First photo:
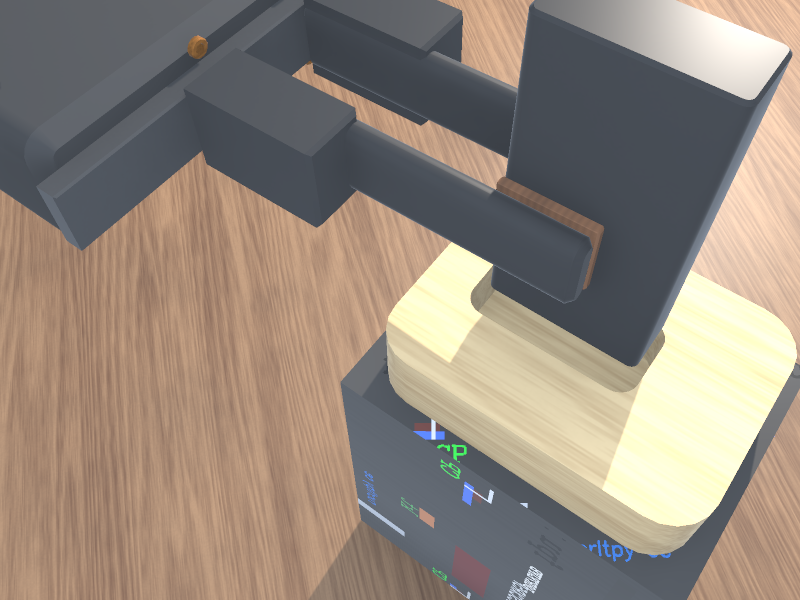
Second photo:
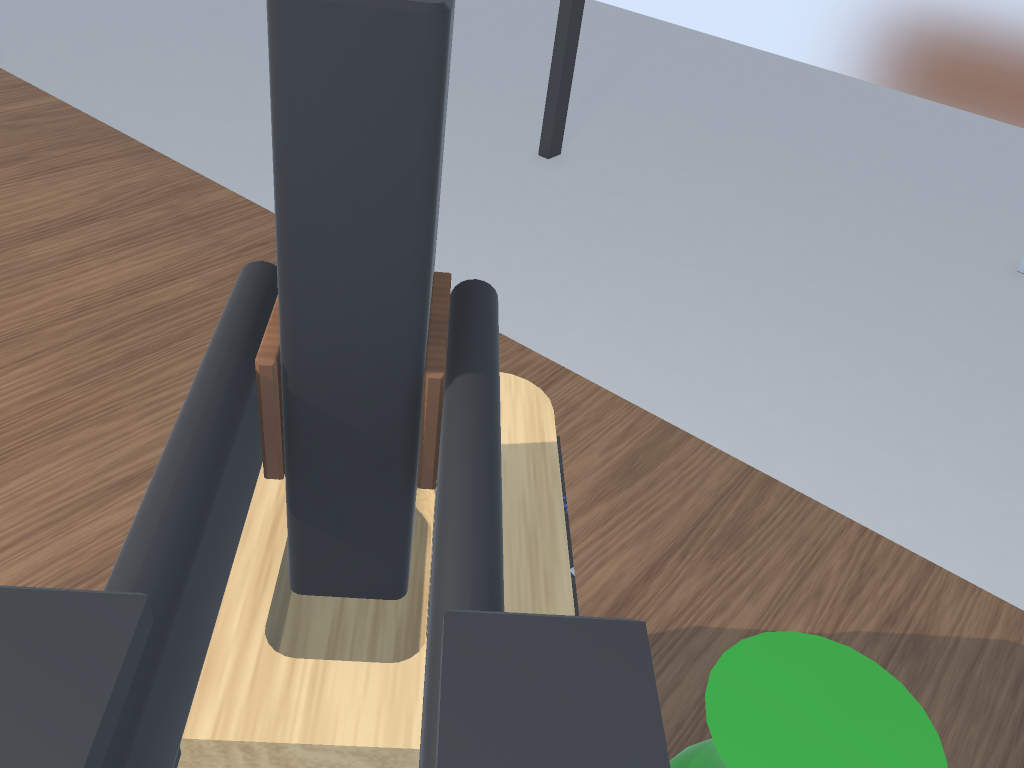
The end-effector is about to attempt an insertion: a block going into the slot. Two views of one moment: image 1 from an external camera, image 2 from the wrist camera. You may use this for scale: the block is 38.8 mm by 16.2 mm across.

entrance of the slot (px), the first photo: (565, 316)
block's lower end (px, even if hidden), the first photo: (575, 303)
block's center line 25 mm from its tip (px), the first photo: (595, 238)
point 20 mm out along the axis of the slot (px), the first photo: (579, 268)
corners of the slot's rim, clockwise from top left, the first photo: (511, 242), (672, 331), (627, 400), (461, 302)
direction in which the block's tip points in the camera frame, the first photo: [0.01, 0.56, 0.83]
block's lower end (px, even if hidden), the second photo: (362, 502)
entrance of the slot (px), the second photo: (360, 540)
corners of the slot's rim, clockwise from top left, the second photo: (310, 443), (438, 452), (425, 665), (258, 656)
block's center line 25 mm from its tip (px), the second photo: (366, 371)
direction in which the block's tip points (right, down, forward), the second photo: [-0.12, 0.80, 0.58]
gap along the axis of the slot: 0.0069 m
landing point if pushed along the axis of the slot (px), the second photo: (361, 534)
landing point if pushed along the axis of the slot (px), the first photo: (570, 319)

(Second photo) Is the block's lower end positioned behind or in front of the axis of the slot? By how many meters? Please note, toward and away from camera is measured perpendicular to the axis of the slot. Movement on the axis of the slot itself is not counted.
0.0014 m behind

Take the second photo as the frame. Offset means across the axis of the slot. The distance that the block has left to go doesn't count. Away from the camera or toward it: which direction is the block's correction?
Toward the camera.
